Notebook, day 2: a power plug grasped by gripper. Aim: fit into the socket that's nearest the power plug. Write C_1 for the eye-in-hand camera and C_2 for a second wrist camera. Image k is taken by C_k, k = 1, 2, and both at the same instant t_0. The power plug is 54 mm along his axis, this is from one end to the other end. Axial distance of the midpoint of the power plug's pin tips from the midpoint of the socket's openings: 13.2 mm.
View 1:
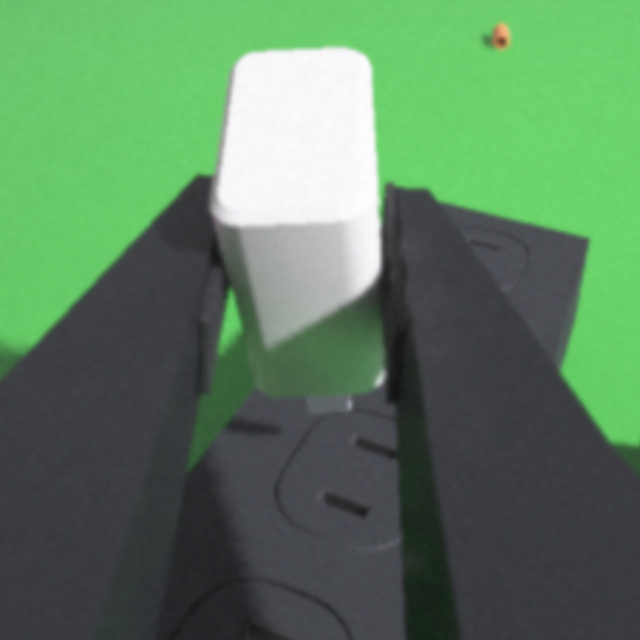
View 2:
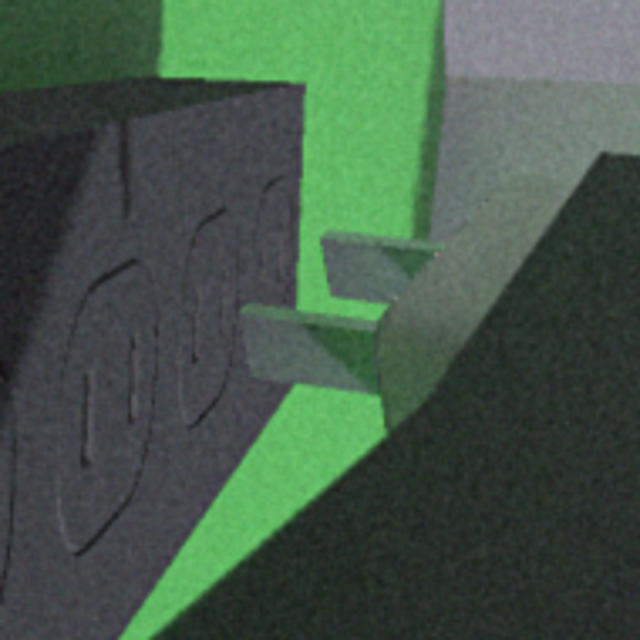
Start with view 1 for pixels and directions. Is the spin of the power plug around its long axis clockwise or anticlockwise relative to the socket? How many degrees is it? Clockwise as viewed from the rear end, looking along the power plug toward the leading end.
anticlockwise, 23°

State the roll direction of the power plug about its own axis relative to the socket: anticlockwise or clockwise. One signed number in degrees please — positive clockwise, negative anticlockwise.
-23

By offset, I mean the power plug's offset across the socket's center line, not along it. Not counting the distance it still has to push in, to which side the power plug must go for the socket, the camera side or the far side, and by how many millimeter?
To the camera side, 6.4 mm.

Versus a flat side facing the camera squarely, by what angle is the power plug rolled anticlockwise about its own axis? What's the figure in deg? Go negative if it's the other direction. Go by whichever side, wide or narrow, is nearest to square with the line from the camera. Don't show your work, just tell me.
-8

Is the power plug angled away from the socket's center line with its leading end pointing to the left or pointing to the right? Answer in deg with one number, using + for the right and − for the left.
6

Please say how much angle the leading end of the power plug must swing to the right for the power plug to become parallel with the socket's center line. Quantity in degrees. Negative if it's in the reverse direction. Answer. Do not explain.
-6

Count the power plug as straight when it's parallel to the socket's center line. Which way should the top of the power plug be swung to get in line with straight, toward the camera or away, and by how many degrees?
Away from the camera, 23°

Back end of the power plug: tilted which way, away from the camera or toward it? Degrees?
Toward the camera, 23°
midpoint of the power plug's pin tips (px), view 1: (330, 369)
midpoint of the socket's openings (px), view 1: (360, 472)
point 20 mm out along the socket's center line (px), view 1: (371, 362)
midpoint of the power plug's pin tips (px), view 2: (288, 300)
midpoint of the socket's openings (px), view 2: (112, 397)
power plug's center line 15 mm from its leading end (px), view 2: (442, 320)
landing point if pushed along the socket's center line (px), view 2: (130, 297)
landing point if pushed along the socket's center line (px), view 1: (324, 439)

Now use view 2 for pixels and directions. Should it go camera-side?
Yes.

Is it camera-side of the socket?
No.
